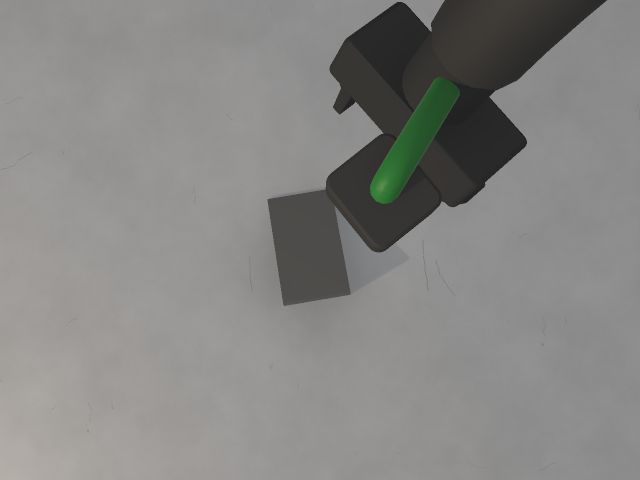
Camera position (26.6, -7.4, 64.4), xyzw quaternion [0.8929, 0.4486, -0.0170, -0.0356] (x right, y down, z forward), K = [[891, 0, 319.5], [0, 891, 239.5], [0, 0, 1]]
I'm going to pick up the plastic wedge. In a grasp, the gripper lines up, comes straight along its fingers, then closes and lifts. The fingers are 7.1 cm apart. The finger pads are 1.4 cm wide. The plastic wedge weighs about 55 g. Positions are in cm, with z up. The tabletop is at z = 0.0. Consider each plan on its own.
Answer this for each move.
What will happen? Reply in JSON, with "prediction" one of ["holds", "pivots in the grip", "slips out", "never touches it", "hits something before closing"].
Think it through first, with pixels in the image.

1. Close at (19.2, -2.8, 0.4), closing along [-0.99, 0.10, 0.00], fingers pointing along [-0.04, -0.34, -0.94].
Open fingertips: (284, 147) and (334, 231)
Their height above the table: 0.4 cm
Way in: a finger hits the plastic wedge at (340, 237).
Answer: {"prediction": "hits something before closing"}

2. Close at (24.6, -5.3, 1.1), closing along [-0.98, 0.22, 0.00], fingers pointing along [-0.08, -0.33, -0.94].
Open fingertips: (305, 224) and (345, 315)
Their height above the table: 1.1 cm
Way in: a finger hits the plastic wedge at (313, 220).
Answer: {"prediction": "hits something before closing"}
